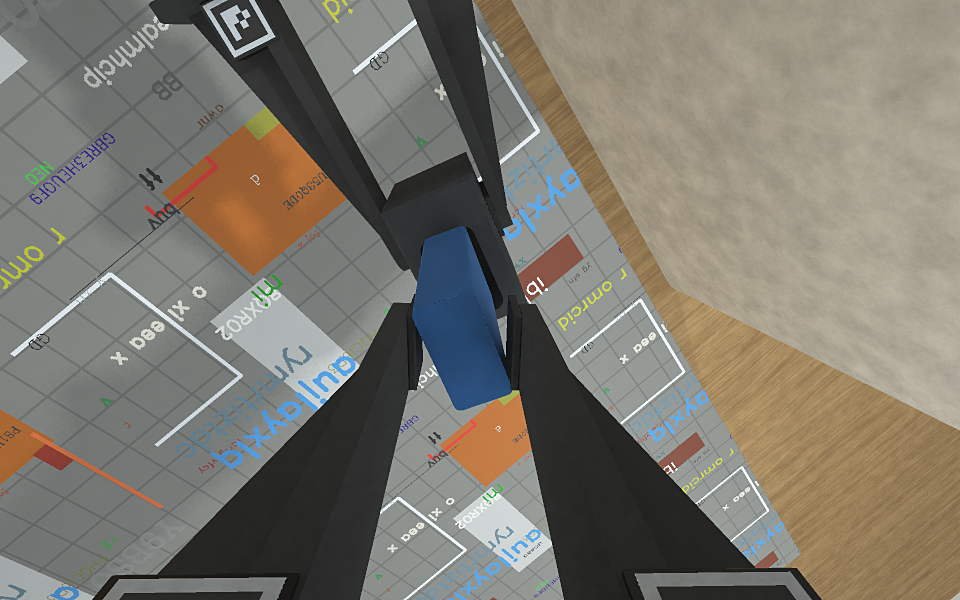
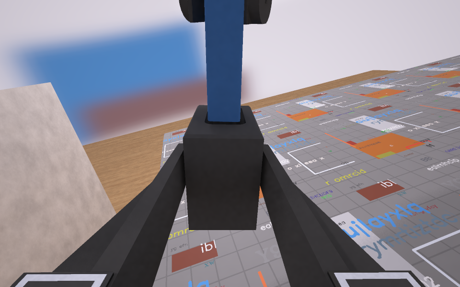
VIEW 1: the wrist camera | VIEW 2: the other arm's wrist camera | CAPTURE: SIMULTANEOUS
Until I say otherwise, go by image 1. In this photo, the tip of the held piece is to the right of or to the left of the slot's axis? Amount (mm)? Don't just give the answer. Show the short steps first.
Tip at (459, 270), slot at (463, 276)
Gap along the axis ≈ 2.4 mm
Pushed straight in, it lands at (458, 268)
Its miss has a component of 3.5 px left
Scale that way ≈ 2.58 px/mm
Offset = 3.5 / 2.58 = 1.4 mm
Answer: left, 1.4 mm

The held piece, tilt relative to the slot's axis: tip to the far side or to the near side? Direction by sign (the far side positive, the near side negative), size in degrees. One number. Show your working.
Tip at (459, 270)
50 mm back along its center line: (462, 330)
If it were straight, that would be at (463, 335)
The difference has a component of 5.5 px to the near side
At about 3.07 px/mm, that's 5.5 / 3.07 = 1.8 mm
Its tail end leans asin(1.8 / 50) = 2° that way, so its tip points to the far side
Answer: 2

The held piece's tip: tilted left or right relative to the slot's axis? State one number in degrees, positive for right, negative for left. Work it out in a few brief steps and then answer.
Tip at (459, 270)
50 mm back along its center line: (462, 330)
If it were straight, that would be at (463, 335)
The difference has a component of 0.7 px left
At about 3.53 px/mm, that's 0.7 / 3.53 = 0.2 mm
Its tail end leans asin(0.2 / 50) = 0° that way
Answer: 0

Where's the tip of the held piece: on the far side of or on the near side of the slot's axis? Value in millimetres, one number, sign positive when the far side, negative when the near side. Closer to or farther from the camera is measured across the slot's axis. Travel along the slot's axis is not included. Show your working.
Image 1: tip at (459, 270), slot at (463, 276)
Image 2: tip at (225, 112), slot at (225, 114)
Let g be the gap along the axis, d the offset away from image 1's camera, and s the offset to the right in image 1
s ≈ -1.4 mm
In image 1 it looks -2.5 mm out along the axis: 0.38 g + 0.92 d + 0.01 s = -2.5
In image 2 it looks 1.3 mm out along the axis: 0.96 g + 0.26 d + 0.09 s = 1.3
Solving: g = 2.5 mm, d = -3.7 mm
Answer: -3.7

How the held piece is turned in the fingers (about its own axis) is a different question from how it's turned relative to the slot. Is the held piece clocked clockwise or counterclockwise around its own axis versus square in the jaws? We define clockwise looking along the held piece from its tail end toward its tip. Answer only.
counterclockwise

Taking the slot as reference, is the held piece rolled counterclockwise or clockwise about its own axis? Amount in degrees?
clockwise, 3 degrees

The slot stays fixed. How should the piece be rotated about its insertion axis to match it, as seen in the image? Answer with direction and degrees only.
counterclockwise 3 degrees
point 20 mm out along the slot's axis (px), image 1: (465, 298)
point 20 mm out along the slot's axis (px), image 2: (225, 79)
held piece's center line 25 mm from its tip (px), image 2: (225, 66)
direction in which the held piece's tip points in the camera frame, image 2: [-0.01, 0.90, 0.43]
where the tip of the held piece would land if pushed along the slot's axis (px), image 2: (225, 116)
